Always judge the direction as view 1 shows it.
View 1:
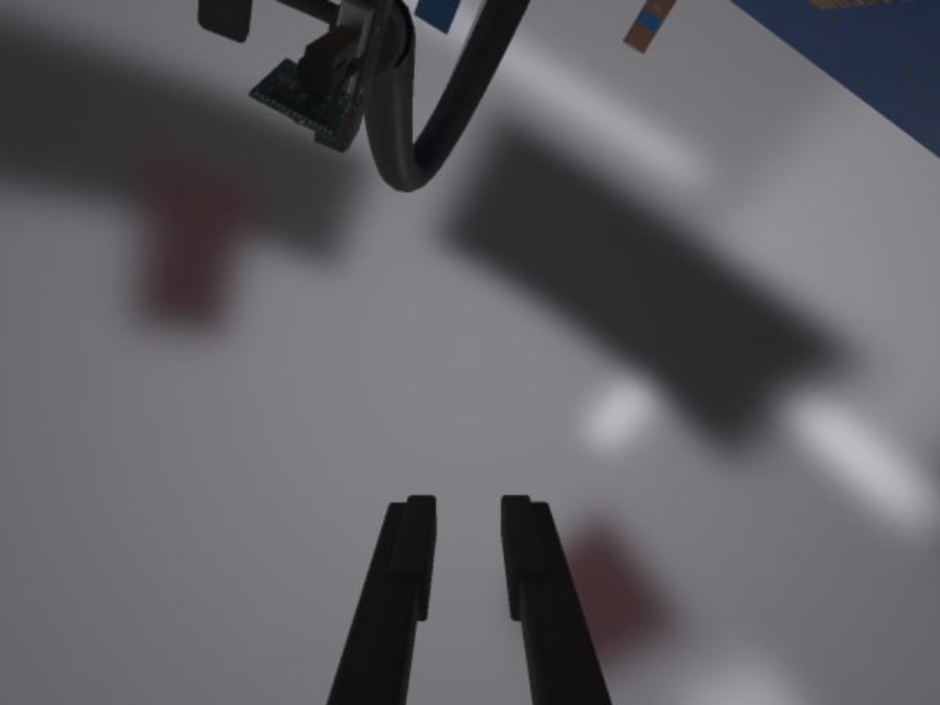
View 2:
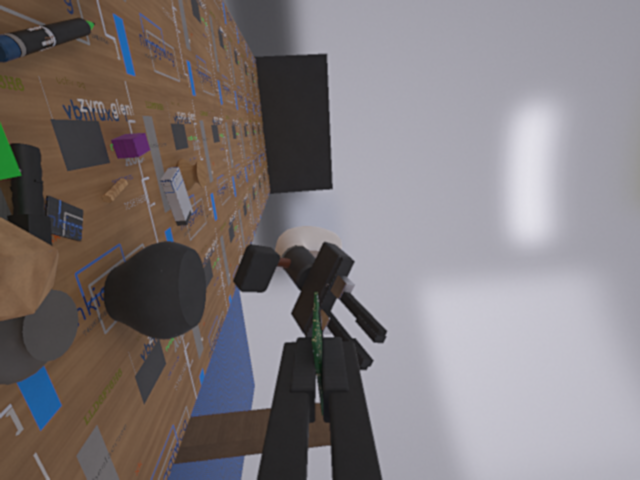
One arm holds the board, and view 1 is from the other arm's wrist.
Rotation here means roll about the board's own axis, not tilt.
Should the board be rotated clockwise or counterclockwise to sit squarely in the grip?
counterclockwise
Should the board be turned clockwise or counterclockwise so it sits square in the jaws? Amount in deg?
counterclockwise, 7°
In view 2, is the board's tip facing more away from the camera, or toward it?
away
